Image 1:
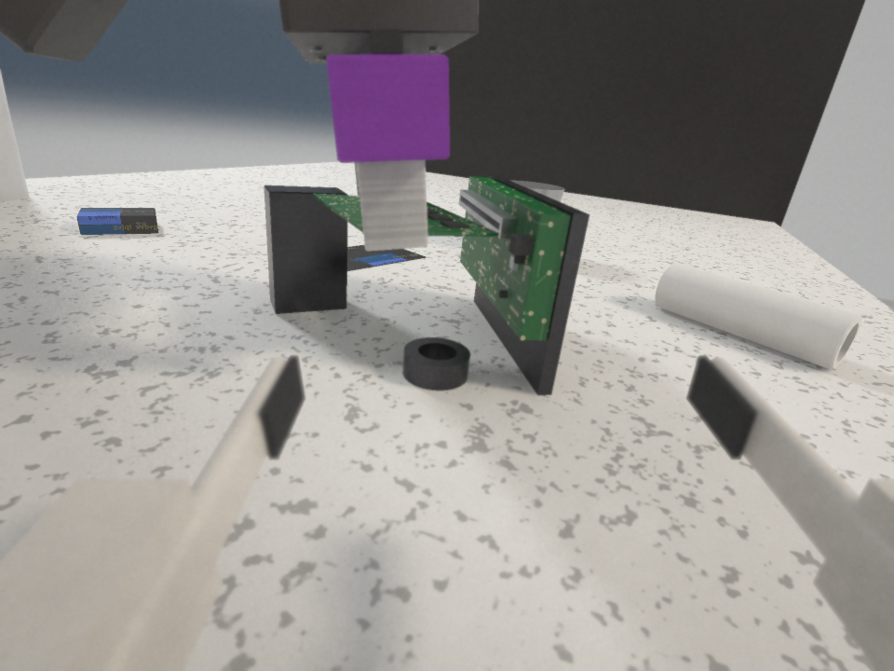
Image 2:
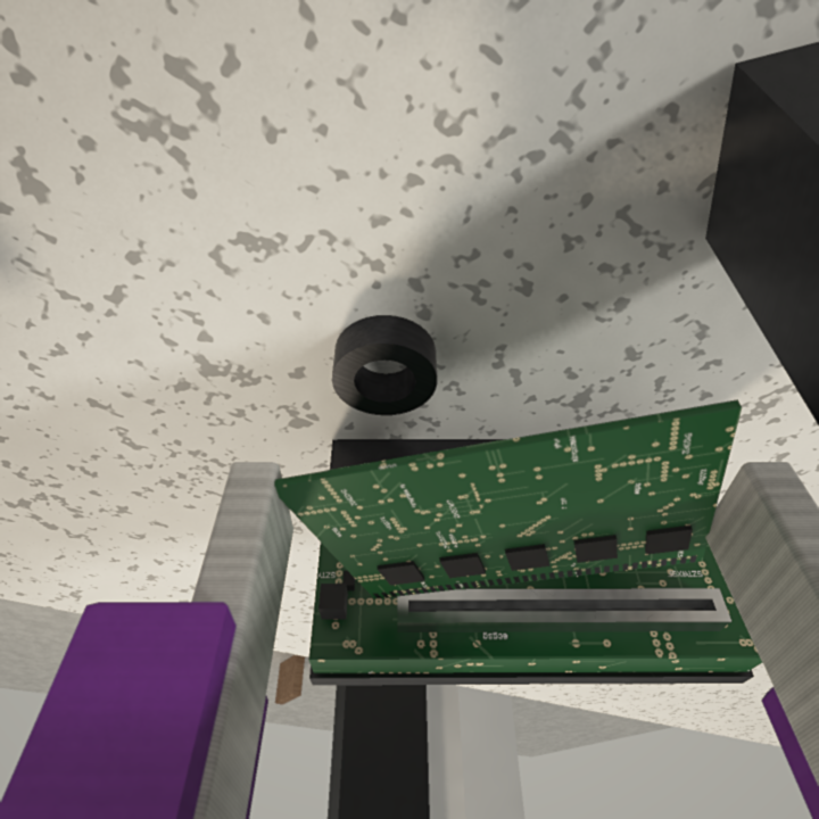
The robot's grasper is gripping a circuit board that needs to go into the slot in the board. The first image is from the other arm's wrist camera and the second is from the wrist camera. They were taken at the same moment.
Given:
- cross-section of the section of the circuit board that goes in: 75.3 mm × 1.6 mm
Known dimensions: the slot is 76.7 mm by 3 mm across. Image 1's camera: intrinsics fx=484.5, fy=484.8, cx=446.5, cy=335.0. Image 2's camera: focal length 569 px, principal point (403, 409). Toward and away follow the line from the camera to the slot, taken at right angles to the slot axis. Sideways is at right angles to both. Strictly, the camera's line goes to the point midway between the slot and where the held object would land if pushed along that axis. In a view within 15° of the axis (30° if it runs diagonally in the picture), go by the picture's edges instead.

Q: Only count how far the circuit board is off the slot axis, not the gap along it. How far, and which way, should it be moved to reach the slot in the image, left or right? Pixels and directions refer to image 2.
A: 9.6 mm right
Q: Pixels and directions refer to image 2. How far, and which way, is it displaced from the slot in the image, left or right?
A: 9.6 mm left
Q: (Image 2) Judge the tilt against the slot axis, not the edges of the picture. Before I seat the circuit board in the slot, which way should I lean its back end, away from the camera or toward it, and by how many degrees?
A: Away from the camera, by 10 degrees.
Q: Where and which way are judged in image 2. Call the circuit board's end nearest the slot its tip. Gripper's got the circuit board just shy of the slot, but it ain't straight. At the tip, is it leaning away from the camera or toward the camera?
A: Away
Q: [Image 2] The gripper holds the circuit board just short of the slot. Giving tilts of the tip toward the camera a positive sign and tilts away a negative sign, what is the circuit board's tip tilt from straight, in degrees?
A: -10°
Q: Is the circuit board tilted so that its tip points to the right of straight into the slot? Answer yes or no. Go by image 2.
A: yes
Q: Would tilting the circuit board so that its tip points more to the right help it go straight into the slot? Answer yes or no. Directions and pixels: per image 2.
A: no
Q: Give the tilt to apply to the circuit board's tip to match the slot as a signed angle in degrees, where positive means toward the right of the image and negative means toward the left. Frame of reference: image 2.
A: -13°
